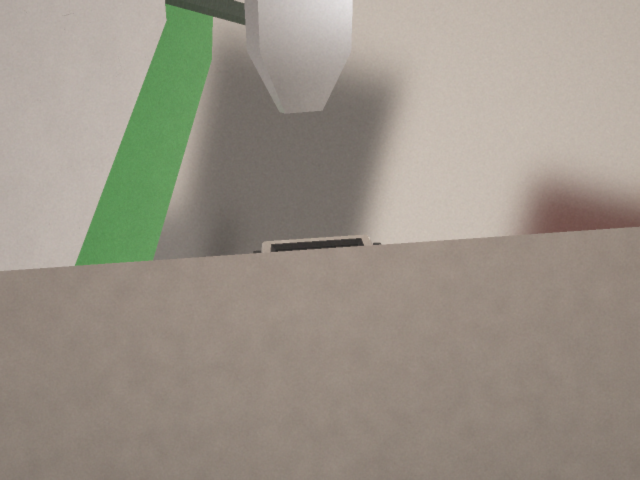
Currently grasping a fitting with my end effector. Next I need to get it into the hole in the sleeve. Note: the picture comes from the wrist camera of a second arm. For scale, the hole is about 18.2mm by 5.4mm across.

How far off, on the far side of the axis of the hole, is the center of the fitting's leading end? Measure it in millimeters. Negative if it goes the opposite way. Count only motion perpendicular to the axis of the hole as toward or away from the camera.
-3.4
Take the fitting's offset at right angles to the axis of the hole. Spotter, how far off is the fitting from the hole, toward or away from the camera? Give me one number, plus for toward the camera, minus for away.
+3.4 mm
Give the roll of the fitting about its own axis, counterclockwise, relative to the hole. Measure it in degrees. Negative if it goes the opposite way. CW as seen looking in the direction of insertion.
27
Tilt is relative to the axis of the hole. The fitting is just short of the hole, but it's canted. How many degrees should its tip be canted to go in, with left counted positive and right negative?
-2°
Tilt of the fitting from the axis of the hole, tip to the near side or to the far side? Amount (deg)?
Near side, 1°
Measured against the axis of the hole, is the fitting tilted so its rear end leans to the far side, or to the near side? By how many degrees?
Far side, 1°
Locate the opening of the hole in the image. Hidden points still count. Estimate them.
(317,248)
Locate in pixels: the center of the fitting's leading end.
(301,111)
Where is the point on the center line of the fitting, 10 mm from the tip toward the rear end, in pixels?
(300,51)
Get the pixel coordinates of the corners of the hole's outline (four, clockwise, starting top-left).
(275,245), (357,240), (361,250), (275,256)
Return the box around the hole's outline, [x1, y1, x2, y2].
[275, 240, 361, 256]
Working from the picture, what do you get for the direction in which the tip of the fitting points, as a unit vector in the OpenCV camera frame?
[-0.01, 0.92, 0.40]
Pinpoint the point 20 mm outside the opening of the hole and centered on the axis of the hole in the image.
(314,156)
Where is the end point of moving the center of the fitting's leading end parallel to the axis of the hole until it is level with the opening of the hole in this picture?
(308,255)
